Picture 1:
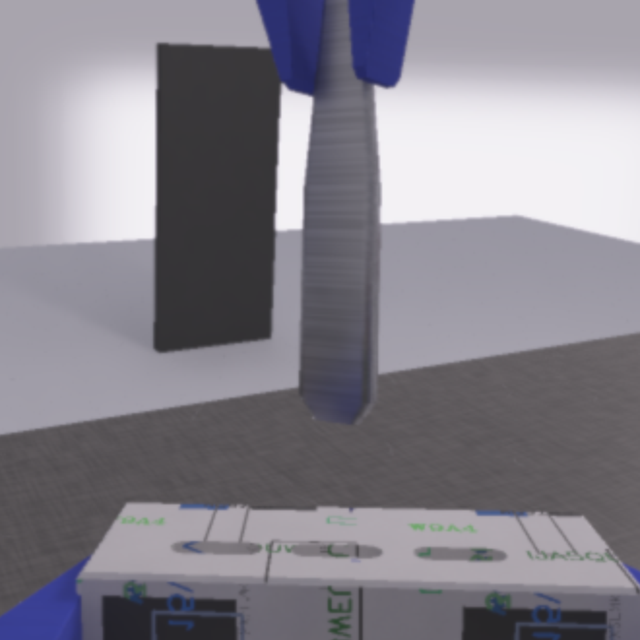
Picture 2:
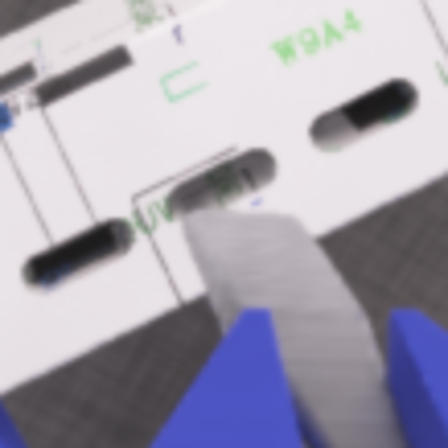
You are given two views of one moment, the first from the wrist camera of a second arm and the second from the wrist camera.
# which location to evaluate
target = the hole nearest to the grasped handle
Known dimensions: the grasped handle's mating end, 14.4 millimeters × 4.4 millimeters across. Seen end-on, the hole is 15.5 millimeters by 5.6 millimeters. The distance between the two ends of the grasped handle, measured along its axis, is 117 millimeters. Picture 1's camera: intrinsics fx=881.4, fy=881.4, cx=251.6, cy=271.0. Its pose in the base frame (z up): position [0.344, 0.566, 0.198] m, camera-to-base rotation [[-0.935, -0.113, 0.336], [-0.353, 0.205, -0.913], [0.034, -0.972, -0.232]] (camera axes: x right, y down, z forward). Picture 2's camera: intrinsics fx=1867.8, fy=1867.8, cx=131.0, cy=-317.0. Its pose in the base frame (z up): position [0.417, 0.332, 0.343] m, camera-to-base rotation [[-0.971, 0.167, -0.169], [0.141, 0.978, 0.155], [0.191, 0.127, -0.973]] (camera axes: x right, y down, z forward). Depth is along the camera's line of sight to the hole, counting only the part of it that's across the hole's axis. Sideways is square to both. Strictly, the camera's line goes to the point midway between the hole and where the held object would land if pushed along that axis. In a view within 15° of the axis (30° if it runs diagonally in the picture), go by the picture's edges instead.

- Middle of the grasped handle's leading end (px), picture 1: (336, 421)
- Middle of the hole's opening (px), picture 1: (336, 550)
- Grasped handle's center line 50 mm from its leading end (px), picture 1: (342, 124)
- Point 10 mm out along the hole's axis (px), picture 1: (336, 493)
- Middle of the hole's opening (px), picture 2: (222, 185)
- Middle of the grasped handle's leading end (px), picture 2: (239, 222)
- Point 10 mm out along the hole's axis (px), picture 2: (232, 208)
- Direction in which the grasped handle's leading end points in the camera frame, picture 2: [-0.08, 0.04, 1.00]
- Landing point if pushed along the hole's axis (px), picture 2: (215, 171)
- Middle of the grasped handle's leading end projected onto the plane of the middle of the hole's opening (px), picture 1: (336, 546)
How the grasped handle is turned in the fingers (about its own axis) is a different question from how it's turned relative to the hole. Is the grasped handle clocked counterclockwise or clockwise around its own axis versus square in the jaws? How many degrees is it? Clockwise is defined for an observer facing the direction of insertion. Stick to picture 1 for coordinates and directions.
Clockwise, 3 degrees
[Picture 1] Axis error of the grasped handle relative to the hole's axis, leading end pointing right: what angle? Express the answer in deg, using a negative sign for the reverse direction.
-1
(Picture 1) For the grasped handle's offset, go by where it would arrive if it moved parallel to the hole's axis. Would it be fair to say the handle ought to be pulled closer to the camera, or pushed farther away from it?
pulled
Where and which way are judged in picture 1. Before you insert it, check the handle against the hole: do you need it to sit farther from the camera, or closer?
Closer
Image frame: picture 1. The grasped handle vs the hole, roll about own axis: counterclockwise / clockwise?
Clockwise
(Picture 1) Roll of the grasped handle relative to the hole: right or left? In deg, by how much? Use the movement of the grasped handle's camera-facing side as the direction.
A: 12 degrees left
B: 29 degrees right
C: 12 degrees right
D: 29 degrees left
D
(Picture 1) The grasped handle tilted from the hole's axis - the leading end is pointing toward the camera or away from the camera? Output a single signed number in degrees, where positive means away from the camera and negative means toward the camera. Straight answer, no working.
-3
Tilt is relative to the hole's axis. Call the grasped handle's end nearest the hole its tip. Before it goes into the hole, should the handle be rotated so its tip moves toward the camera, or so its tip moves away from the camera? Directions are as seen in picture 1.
It should be rotated so its tip moves away from the camera.
